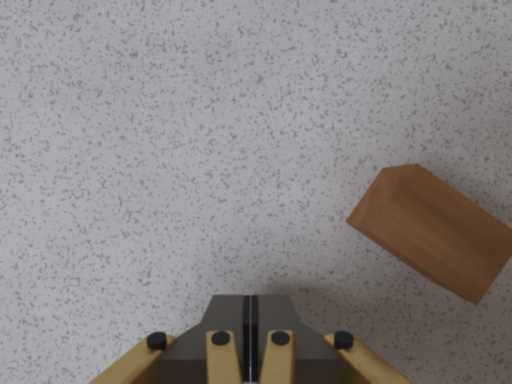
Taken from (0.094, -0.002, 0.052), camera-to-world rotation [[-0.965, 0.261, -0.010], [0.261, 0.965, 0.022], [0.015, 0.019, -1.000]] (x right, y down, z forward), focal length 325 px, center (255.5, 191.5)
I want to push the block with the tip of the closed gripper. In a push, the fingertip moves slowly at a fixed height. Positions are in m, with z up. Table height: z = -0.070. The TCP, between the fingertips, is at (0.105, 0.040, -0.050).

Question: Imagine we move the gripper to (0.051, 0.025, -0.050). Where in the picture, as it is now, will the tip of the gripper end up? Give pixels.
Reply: (403, 231)

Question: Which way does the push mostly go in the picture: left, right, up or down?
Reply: right

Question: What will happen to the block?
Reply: It slides, and turns clockwise by about 35° (seen from above).

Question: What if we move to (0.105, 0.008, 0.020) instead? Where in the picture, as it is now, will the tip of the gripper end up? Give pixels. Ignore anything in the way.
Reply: (166, 308)

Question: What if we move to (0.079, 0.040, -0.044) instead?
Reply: (335, 307)

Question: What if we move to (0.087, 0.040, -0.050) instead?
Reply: (304, 306)
